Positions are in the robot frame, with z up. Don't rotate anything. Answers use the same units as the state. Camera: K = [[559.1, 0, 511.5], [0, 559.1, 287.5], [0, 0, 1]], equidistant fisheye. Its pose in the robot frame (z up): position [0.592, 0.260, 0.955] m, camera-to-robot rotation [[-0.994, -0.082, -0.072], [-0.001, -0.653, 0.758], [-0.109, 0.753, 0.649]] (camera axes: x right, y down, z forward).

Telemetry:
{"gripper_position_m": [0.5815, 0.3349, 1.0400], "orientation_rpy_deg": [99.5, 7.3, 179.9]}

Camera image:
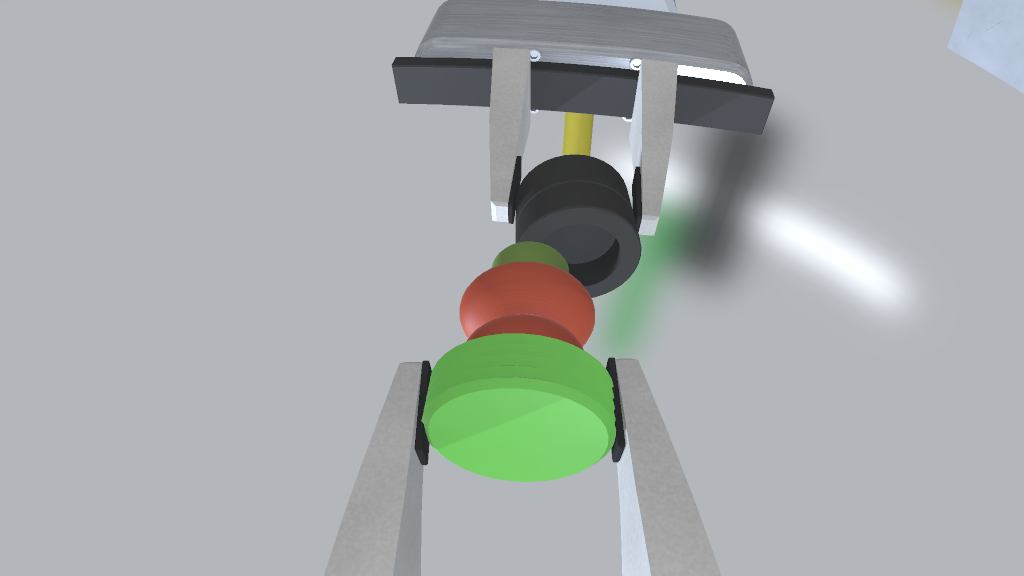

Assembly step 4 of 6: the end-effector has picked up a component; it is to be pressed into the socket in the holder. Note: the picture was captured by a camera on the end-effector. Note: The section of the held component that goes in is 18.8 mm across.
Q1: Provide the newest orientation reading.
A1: [99.5, 7.3, 179.9]
